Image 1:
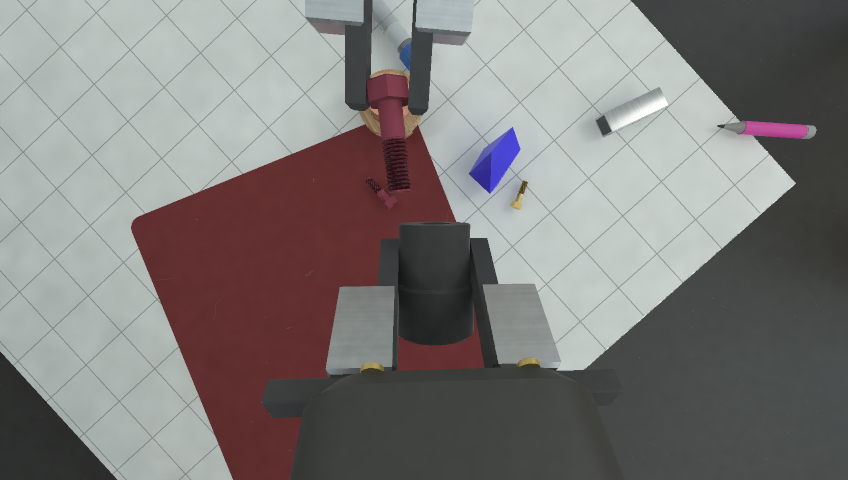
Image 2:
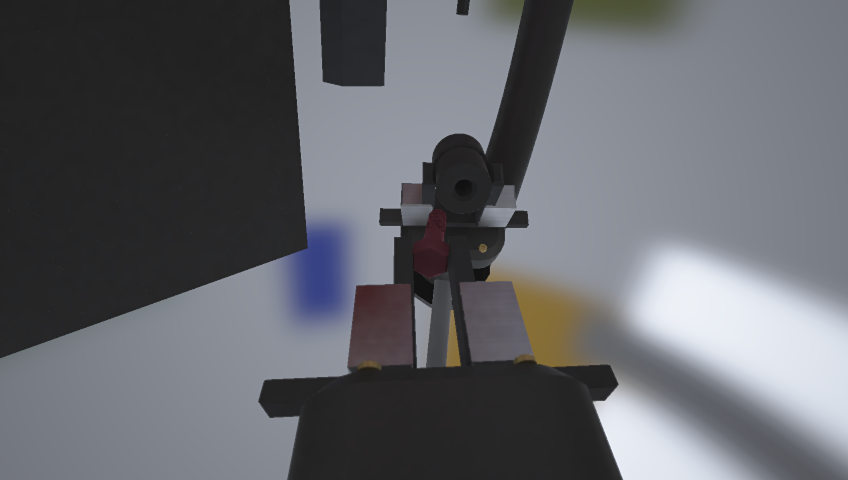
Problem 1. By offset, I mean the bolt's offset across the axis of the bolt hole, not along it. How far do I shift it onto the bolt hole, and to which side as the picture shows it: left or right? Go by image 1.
11 mm to the right

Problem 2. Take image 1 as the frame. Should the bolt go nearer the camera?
No

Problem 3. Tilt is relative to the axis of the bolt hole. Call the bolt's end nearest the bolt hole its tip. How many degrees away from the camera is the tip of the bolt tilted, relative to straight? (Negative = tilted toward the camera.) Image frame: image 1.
-1.8°

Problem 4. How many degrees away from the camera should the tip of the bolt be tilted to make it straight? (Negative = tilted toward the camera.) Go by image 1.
1.8°

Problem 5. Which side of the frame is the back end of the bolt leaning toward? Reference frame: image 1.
Left

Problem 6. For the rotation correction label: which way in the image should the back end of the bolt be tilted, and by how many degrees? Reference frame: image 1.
Right, 6.0°
